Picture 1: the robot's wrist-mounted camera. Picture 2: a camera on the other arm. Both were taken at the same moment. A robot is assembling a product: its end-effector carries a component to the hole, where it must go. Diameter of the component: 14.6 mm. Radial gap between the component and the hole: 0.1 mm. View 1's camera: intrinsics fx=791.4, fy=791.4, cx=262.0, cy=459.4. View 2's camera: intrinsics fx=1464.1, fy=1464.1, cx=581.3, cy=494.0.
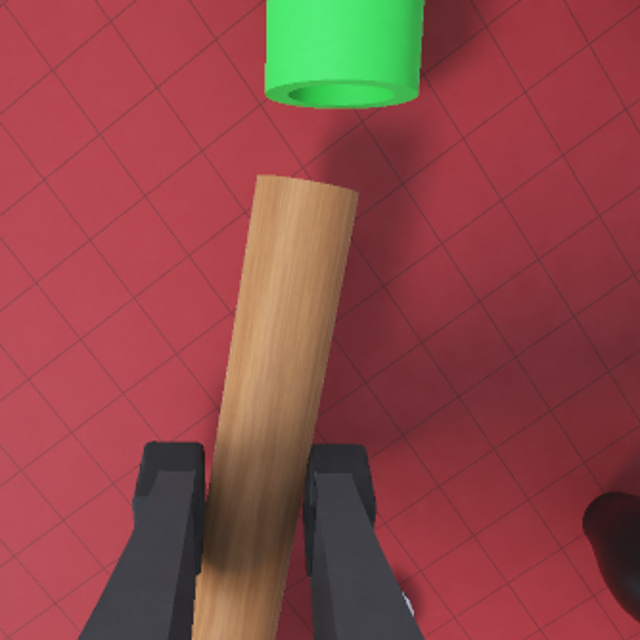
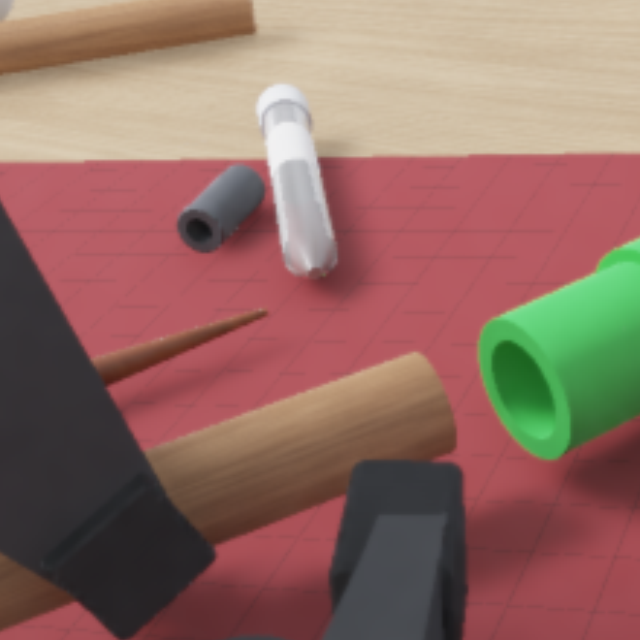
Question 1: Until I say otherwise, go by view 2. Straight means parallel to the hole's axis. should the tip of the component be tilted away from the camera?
yes

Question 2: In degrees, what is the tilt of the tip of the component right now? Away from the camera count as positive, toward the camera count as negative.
-8°

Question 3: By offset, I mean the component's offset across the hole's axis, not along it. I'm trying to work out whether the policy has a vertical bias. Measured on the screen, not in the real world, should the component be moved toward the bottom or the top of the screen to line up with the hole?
Bottom

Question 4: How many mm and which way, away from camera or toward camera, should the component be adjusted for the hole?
2.8 mm toward the camera.

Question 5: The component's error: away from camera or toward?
Away from the camera.

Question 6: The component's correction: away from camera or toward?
Toward the camera.

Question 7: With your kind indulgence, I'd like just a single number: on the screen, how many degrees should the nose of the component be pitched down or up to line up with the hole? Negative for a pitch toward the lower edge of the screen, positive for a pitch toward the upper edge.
+4°
